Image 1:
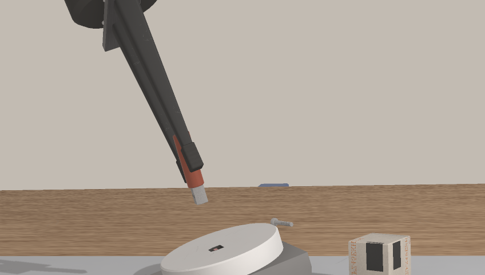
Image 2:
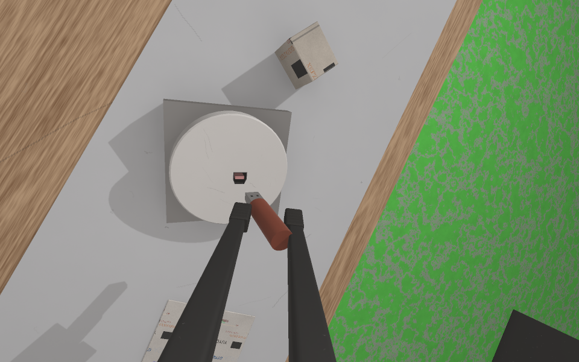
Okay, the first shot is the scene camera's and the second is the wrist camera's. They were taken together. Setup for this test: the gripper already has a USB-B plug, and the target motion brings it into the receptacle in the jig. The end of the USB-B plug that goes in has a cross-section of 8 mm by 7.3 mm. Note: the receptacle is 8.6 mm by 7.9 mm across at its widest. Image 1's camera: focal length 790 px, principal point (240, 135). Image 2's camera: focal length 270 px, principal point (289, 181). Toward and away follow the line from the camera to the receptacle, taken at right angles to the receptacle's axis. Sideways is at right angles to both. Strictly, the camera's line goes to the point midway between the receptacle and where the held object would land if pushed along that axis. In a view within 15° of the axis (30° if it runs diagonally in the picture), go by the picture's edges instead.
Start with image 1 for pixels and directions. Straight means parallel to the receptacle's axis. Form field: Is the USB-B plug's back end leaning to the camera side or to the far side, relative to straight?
The back end leans 3° to the camera side.
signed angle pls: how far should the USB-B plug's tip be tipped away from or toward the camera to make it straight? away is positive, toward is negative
-3°
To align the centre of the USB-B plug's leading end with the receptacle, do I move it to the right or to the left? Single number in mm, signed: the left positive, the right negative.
-0.1
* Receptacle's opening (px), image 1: (215, 248)
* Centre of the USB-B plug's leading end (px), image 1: (201, 202)
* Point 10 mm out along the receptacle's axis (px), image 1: (211, 234)
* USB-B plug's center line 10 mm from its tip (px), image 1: (197, 188)
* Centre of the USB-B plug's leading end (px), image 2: (251, 197)
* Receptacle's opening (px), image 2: (239, 178)
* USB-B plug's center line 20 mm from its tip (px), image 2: (262, 213)
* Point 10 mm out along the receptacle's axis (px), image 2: (243, 183)
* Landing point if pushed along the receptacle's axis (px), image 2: (239, 178)
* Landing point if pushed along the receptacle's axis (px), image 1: (215, 248)
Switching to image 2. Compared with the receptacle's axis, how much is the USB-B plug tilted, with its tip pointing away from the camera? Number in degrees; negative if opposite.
-2
